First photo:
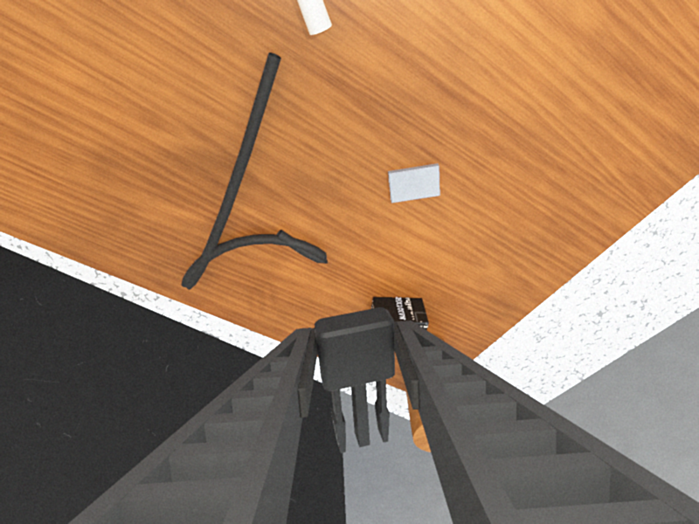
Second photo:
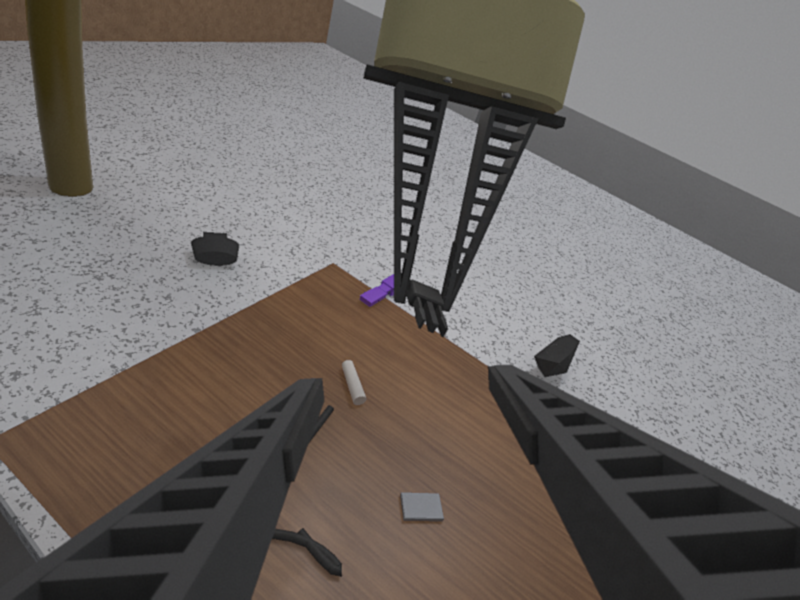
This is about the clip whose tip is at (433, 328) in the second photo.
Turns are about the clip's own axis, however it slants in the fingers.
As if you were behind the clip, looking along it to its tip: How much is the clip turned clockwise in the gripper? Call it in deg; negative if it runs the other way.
-12
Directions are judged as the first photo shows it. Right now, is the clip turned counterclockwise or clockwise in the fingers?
counterclockwise
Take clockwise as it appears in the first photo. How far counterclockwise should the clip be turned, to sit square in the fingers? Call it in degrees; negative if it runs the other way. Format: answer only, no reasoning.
-12
